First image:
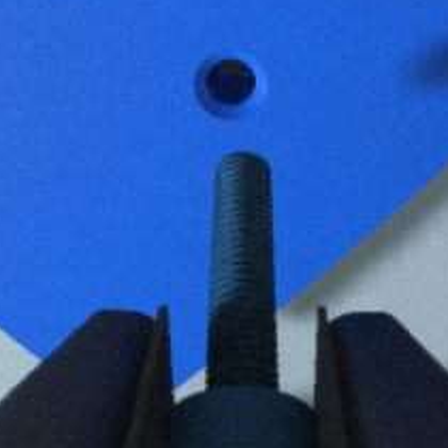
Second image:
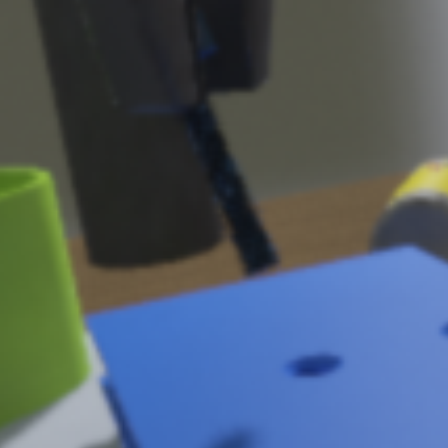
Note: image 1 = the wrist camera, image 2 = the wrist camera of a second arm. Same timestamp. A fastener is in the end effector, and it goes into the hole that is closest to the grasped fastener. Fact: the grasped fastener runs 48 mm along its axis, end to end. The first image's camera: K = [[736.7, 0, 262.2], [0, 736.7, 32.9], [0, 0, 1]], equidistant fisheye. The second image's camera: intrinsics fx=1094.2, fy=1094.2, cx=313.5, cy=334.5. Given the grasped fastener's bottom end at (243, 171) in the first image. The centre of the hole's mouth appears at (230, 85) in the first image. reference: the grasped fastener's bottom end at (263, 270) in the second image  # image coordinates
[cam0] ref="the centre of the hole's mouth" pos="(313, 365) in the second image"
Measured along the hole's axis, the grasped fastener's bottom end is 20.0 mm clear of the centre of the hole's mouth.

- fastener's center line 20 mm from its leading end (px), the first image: (242, 278)
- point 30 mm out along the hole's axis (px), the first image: (220, 158)
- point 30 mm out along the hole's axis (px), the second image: (290, 214)
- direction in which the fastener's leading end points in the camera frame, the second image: [0.38, 0.91, 0.19]
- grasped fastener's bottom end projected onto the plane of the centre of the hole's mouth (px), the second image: (279, 369)
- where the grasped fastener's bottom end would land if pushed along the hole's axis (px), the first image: (246, 121)
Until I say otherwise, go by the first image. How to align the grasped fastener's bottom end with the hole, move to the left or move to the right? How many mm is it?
3.1 mm left
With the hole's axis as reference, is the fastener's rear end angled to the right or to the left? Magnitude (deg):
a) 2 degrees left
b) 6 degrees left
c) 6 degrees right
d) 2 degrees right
d
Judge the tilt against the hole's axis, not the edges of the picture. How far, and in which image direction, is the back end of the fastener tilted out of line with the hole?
2° to the right
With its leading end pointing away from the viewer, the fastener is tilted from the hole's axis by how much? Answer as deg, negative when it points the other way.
-16
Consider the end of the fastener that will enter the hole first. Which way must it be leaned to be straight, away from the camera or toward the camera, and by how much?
Away from the camera, 16°
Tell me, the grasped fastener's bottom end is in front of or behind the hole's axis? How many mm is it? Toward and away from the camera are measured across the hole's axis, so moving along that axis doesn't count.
6.0 mm behind
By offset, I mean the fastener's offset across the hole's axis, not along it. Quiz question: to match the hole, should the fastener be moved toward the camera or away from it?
Toward it
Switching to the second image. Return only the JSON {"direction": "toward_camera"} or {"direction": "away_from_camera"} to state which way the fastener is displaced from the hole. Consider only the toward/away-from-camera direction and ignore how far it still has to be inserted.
{"direction": "away_from_camera"}
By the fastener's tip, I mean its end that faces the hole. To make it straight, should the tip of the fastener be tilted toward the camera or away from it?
The tip should be tilted 8° away from the camera.
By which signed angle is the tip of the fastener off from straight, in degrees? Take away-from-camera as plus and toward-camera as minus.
-8°
